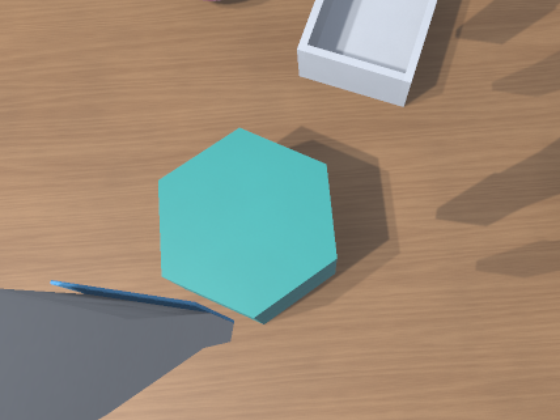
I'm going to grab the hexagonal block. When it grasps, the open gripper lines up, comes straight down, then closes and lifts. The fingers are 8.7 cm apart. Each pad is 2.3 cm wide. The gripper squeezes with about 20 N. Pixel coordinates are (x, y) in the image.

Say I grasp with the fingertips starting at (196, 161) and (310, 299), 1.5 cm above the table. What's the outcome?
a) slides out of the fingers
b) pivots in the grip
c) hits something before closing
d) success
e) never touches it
d
